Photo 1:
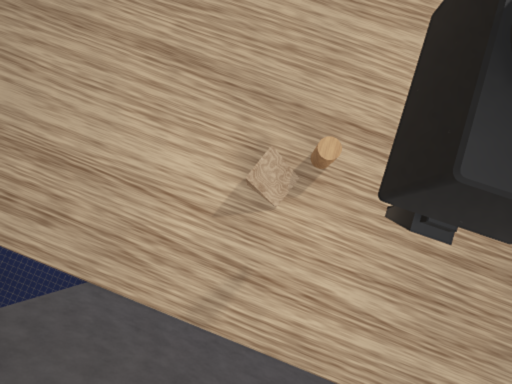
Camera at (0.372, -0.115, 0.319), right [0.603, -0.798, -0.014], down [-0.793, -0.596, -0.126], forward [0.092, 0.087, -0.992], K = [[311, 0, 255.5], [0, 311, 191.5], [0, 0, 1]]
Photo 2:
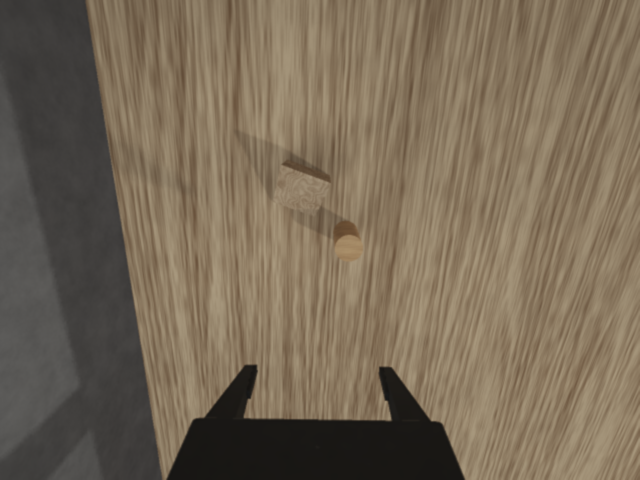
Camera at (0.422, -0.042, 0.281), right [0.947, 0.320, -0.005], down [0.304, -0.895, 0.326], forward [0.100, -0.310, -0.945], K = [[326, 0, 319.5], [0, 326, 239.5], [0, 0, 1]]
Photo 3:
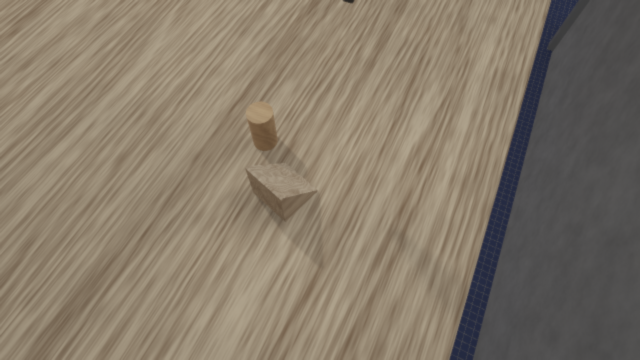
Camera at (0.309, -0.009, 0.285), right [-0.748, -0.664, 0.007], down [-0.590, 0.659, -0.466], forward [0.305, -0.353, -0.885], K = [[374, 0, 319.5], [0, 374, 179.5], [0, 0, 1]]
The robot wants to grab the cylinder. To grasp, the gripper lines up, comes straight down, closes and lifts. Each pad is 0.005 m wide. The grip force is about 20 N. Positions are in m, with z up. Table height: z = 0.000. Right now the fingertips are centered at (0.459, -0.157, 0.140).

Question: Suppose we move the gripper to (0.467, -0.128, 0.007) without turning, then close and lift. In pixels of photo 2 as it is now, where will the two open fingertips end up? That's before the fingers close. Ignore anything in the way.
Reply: (302, 242) and (374, 243)

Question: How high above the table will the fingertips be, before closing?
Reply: 0.007 m

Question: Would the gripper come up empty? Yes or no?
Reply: No

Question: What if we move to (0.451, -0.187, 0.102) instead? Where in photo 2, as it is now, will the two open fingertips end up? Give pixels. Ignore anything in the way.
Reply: (244, 360) and (341, 361)

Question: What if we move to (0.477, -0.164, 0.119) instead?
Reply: (290, 361) and (396, 363)

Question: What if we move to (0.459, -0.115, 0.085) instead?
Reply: (290, 259) and (388, 260)

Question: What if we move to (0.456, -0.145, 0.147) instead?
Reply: (254, 357) and (383, 359)
